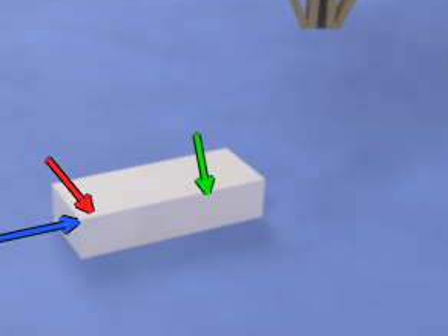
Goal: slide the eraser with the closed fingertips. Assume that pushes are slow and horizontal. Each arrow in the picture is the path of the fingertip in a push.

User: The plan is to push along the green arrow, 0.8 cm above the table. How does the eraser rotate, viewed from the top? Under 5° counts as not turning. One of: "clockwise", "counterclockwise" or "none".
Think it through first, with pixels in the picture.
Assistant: The push goes from (196, 136) to (207, 191).
In the picture, it goes mostly down.
The center of mass is at (158, 200).
The push's line passes right of the center of mass.
Pushing down, right of the center of mass, turns it clockwise.
Answer: clockwise
